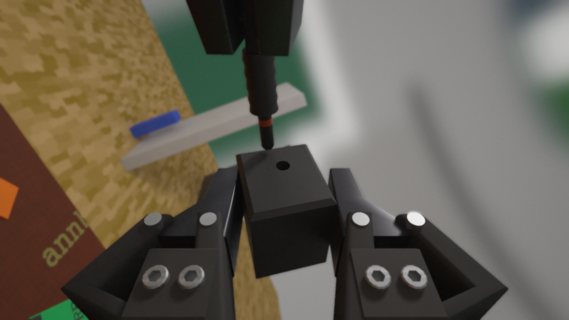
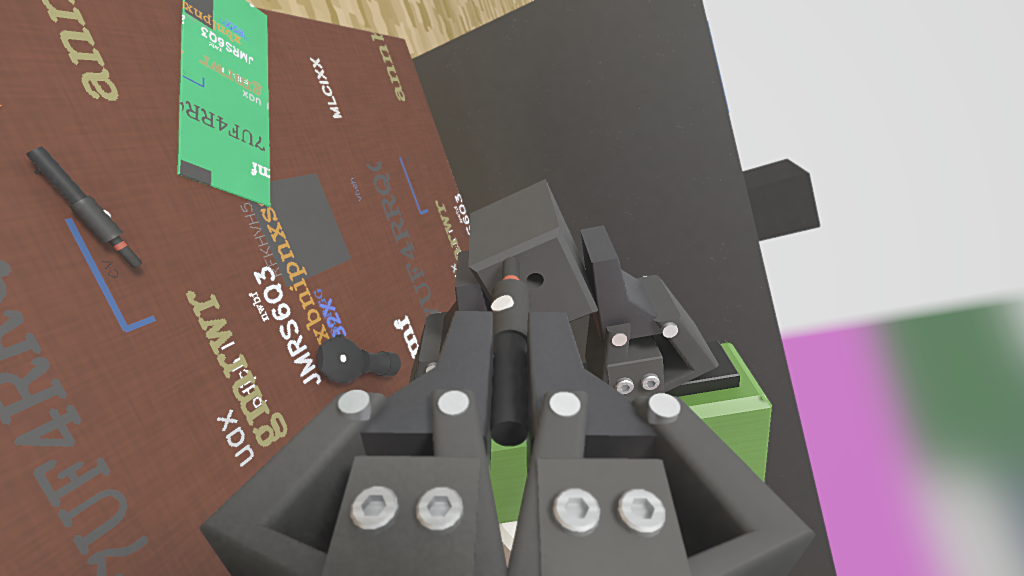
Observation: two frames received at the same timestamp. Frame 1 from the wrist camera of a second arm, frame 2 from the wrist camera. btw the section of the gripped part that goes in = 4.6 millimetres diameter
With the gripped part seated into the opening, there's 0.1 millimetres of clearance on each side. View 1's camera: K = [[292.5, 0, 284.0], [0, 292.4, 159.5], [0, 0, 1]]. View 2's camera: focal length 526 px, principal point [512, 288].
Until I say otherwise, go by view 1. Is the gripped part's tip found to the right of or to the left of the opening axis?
left
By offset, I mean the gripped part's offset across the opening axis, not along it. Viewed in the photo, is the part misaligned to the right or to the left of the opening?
Left
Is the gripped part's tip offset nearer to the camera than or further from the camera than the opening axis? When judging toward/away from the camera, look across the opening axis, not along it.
further
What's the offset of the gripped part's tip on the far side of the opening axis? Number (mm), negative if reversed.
8.1
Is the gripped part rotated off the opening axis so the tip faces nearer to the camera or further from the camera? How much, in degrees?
nearer, 0.9°
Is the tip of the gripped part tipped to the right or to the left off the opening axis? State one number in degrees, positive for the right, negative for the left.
3.3
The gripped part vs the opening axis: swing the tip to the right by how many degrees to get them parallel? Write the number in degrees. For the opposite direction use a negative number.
-3.3
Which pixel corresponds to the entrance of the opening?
[282, 165]
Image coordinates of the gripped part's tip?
[268, 146]
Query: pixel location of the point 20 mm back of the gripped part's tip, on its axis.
[262, 96]
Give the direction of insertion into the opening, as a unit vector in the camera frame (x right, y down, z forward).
[-0.01, 0.75, 0.66]
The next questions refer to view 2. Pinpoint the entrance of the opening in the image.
[535, 280]
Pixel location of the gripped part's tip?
[511, 262]
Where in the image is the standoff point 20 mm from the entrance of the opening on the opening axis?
[542, 324]
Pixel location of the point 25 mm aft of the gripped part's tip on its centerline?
[510, 318]
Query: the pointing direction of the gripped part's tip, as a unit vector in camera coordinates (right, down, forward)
[0.00, -0.55, 0.84]
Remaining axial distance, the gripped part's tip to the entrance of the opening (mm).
1.7 mm
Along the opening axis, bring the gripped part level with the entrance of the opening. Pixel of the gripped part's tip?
[510, 259]
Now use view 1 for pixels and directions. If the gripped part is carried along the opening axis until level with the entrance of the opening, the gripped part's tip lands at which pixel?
[268, 150]
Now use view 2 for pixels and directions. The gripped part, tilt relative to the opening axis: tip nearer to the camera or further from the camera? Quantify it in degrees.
further, 0.7°
